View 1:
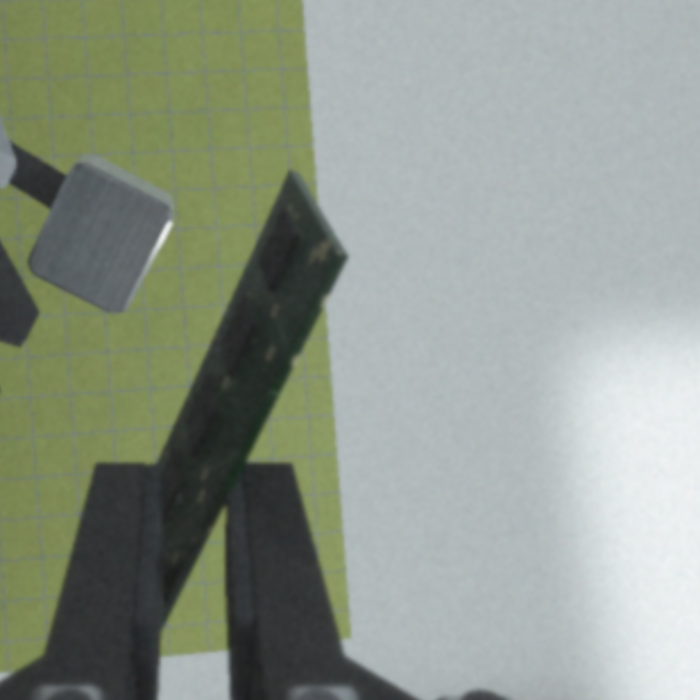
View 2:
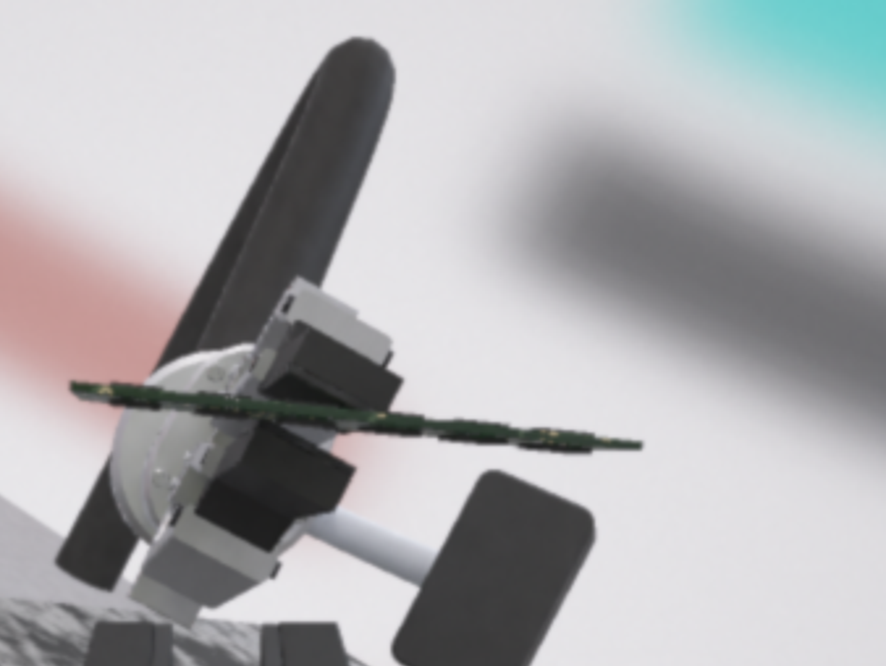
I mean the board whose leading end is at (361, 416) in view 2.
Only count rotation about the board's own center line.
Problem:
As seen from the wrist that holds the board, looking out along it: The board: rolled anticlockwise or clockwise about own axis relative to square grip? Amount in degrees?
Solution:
Clockwise, 22°

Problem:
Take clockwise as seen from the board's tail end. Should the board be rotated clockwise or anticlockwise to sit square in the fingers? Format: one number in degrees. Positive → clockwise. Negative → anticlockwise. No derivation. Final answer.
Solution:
-22

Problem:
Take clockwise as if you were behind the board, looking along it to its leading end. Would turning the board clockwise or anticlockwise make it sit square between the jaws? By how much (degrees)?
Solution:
Anticlockwise, 22°

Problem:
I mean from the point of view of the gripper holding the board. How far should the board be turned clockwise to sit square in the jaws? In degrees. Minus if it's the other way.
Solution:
-22

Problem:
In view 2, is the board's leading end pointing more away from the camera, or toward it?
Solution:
Toward
